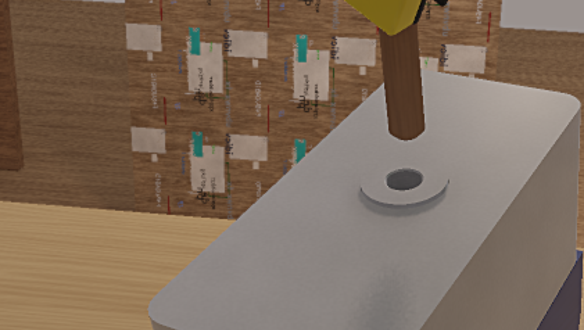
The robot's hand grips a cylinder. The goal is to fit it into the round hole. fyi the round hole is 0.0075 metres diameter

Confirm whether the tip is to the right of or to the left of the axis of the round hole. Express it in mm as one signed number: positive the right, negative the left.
1.5
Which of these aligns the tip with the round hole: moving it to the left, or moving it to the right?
Left
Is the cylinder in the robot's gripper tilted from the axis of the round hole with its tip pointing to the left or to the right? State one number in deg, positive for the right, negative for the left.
0
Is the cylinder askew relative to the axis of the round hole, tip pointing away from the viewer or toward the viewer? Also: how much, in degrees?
0°
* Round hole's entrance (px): (404, 179)
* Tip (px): (407, 134)
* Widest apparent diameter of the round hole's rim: 36 px
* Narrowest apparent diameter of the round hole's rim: 20 px
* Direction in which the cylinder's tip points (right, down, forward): [0.08, 0.82, 0.56]
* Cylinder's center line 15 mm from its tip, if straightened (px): (401, 66)
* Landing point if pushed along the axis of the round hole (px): (411, 179)
